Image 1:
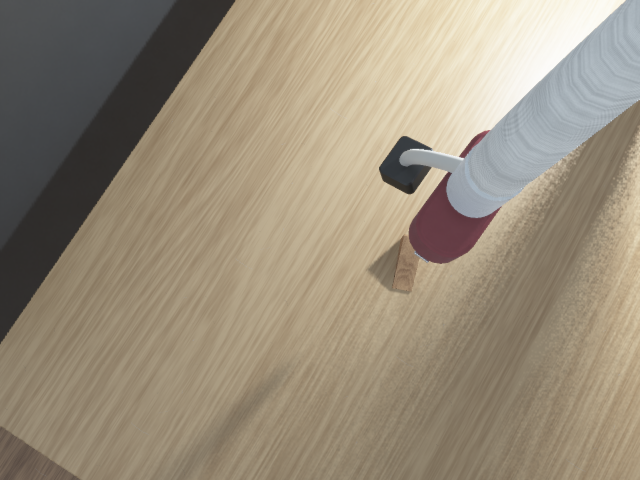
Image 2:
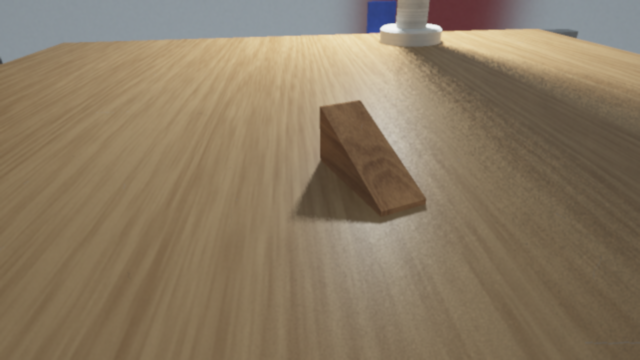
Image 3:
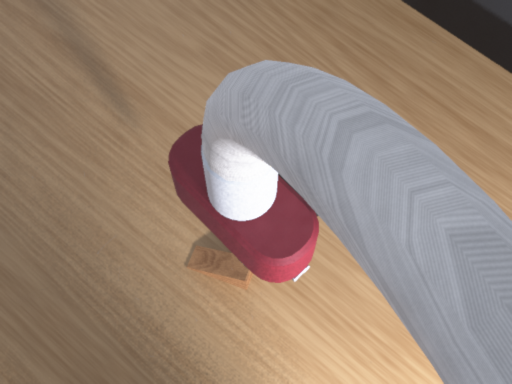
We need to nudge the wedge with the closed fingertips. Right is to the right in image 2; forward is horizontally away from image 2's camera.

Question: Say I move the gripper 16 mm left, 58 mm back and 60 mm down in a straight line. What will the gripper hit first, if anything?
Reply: Nothing
